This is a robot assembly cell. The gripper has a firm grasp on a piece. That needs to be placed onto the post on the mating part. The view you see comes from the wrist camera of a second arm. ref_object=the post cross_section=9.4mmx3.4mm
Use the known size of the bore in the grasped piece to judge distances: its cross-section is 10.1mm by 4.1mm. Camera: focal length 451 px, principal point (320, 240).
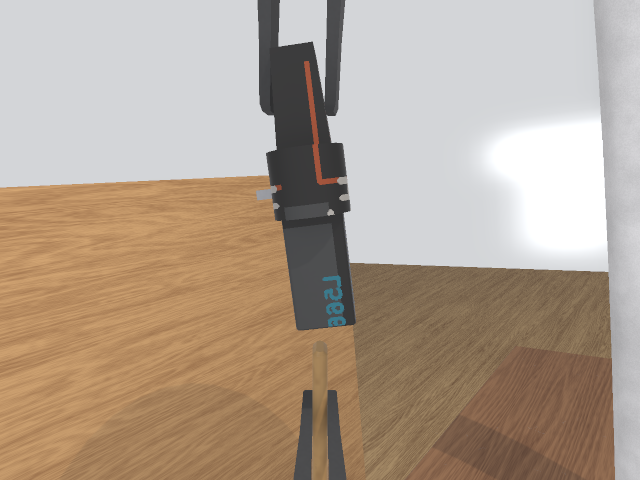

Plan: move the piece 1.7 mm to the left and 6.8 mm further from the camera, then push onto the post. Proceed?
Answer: No. Swing the piece's rear end 7 degrees to the right, pivoting on its leading end. Twist it 3 degrees anticlockwise, as seen from its rear end. Then make that move, and slide it straight on.

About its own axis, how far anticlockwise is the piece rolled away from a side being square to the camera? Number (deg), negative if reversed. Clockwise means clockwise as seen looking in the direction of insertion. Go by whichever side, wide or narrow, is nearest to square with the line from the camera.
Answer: -4

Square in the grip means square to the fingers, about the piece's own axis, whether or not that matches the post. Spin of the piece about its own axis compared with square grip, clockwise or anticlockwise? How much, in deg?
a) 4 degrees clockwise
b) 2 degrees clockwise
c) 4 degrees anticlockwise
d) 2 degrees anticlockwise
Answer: c

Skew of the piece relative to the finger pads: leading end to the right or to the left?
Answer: right
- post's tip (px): (320, 346)
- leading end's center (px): (327, 315)
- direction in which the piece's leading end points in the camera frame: [0.13, 0.99, 0.12]
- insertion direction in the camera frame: [0.00, 0.99, 0.10]
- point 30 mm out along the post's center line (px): (320, 215)
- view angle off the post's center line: 71 degrees
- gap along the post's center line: 9.1 mm
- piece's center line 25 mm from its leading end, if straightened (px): (328, 197)
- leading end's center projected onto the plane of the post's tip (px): (327, 356)
